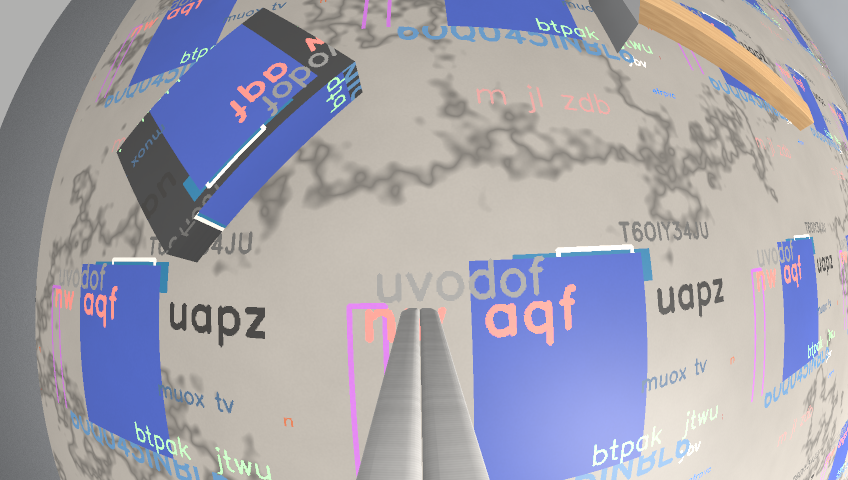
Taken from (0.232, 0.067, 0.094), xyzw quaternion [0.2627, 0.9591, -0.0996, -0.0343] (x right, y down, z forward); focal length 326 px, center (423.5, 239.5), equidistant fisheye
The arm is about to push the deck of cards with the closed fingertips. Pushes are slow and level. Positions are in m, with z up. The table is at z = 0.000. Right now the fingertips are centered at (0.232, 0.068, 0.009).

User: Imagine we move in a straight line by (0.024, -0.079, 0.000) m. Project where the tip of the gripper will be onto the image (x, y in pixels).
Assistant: (240, 133)

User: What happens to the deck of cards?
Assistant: It slides along with almost no turn.
